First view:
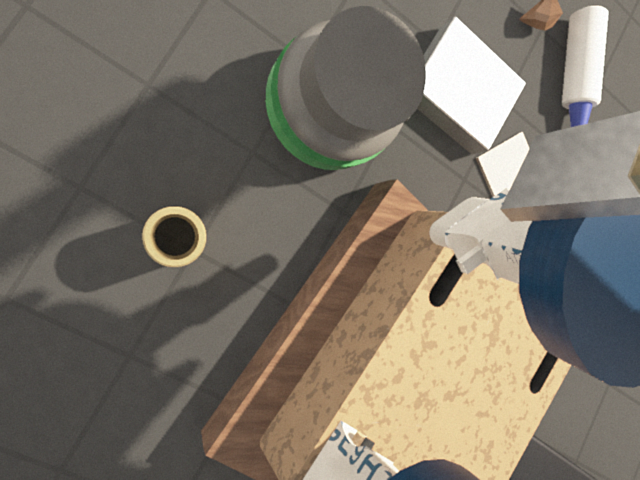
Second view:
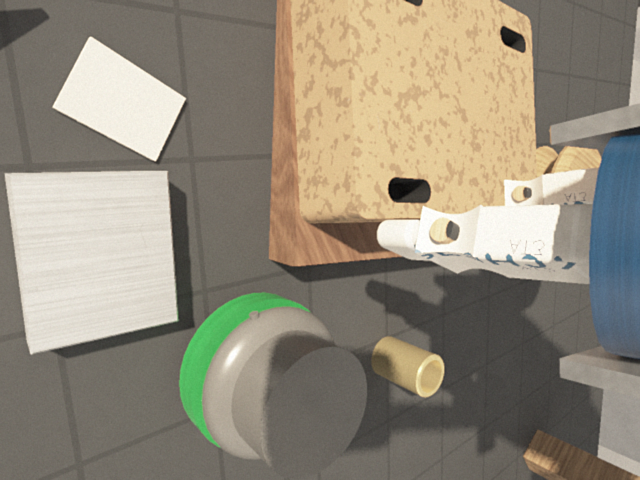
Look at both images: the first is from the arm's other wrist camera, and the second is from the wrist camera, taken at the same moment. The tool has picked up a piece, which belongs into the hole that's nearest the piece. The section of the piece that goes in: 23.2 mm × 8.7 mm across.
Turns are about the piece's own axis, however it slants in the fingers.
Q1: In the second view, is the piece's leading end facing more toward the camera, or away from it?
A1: Away
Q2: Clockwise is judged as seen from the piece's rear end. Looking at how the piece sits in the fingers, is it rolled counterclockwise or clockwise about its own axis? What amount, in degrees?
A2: Clockwise, 18°
